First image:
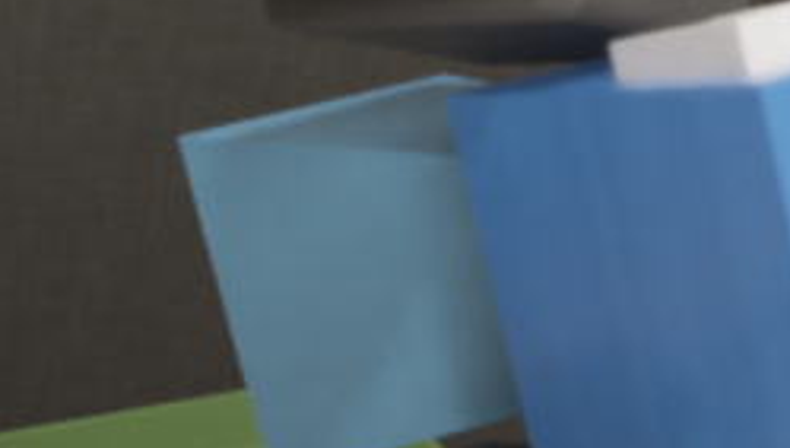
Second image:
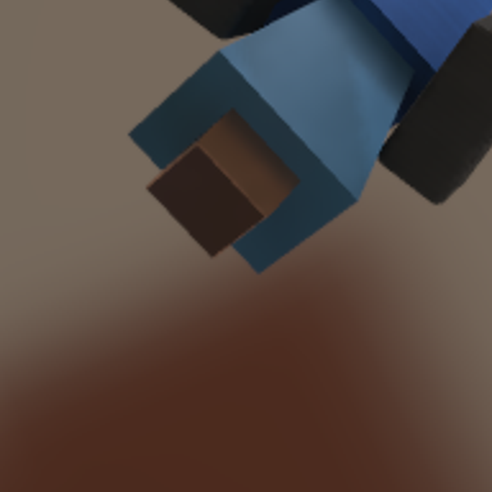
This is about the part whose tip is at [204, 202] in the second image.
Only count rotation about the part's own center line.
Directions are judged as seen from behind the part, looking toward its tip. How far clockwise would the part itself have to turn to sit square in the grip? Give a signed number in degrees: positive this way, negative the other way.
15
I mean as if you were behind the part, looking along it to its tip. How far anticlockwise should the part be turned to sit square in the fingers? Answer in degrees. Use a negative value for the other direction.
-15
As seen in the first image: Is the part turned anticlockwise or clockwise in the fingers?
Anticlockwise
